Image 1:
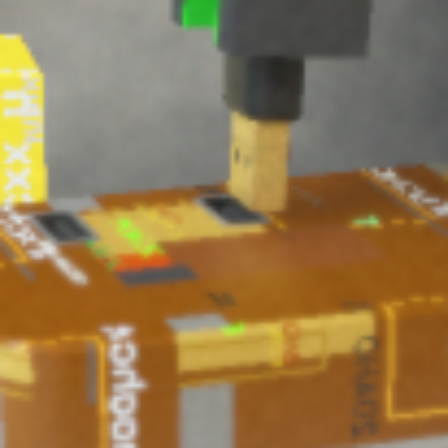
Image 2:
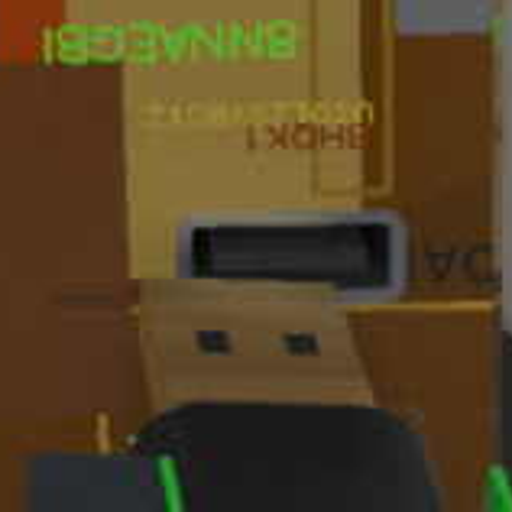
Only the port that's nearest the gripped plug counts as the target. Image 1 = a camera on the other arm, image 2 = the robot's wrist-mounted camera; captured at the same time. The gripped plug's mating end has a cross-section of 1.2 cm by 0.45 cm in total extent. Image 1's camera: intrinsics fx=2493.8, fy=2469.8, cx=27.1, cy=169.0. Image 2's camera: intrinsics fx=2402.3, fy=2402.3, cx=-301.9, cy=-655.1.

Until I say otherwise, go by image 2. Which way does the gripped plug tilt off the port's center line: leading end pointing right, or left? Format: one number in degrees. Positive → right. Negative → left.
-3
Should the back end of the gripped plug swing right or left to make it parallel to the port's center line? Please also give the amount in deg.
left, 3°
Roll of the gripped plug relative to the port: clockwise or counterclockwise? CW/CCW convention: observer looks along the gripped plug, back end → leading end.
clockwise
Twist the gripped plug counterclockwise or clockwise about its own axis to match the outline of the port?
counterclockwise
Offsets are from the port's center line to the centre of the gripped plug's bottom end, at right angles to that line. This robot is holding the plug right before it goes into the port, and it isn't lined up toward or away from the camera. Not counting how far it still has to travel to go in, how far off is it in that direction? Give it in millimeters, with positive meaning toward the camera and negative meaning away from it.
-1.4 mm
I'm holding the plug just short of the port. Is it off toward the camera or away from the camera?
It's off away from the camera.
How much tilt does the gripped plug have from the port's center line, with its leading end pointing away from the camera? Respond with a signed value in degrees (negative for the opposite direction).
-5
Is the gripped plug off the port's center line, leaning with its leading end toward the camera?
yes
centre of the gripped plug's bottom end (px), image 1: (256, 202)
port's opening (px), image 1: (231, 210)
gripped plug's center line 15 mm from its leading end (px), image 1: (262, 88)
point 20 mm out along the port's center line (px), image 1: (232, 62)
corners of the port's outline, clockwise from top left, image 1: (199, 199), (233, 196), (265, 221), (230, 225)
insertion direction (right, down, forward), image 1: [0.02, 0.96, 0.27]
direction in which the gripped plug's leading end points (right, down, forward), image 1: [-0.03, 0.98, 0.20]
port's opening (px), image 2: (290, 257)
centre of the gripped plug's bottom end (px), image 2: (235, 306)
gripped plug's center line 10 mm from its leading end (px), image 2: (268, 427)
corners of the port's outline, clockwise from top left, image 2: (190, 225), (390, 223), (390, 288), (192, 291)
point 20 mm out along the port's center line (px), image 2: (345, 485)
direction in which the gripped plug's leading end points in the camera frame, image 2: [0.02, -0.33, 0.94]
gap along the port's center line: 2.0 mm
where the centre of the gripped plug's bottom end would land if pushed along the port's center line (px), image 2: (231, 286)
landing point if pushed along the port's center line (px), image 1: (256, 216)
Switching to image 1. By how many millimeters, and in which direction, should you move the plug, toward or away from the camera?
2.8 mm away from the camera
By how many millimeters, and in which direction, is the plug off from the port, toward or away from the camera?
2.8 mm toward the camera
